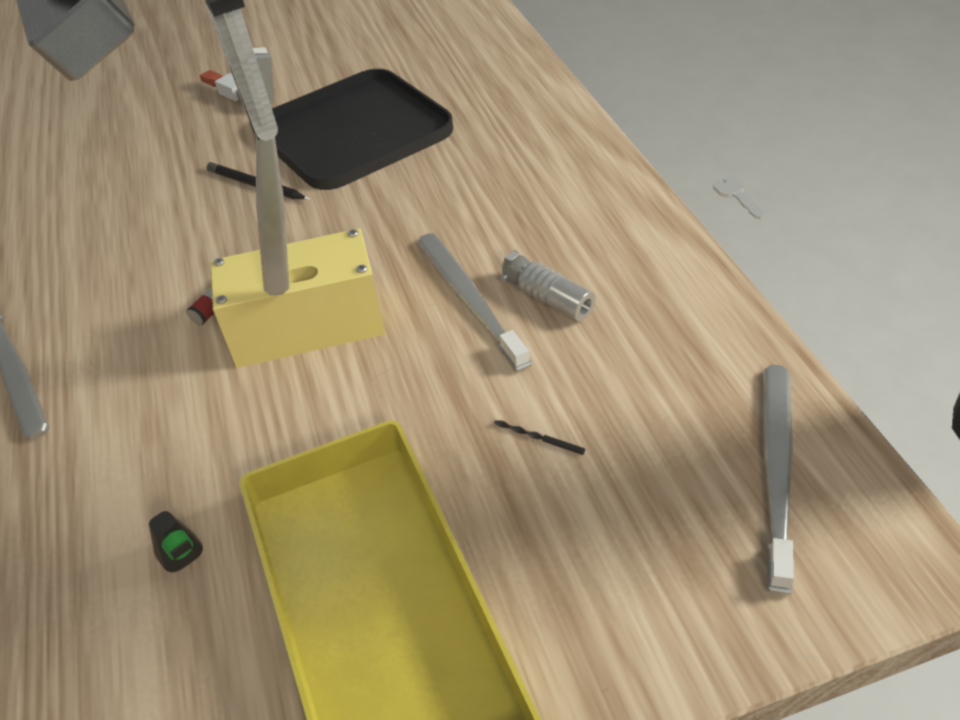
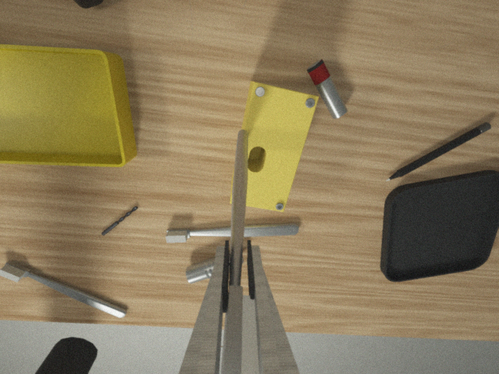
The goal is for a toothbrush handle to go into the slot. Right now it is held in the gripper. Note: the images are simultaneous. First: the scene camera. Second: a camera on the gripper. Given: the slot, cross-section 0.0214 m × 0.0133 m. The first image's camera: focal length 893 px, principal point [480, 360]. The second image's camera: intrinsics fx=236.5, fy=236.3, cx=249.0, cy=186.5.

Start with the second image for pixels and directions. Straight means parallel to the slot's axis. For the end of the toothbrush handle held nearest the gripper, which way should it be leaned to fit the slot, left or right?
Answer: right
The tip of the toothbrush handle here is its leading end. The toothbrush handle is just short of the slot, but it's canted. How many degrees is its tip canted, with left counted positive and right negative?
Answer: -3°
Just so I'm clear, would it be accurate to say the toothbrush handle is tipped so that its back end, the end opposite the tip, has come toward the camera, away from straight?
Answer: No
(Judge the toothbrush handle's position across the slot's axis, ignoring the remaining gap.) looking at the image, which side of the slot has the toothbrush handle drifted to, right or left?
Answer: left
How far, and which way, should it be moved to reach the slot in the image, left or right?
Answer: 8.2 mm right
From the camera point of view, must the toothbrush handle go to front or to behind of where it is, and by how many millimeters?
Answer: To behind, 19.6 mm
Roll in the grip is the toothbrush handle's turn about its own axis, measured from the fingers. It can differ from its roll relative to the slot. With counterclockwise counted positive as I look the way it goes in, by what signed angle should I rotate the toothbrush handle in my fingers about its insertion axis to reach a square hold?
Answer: 8°
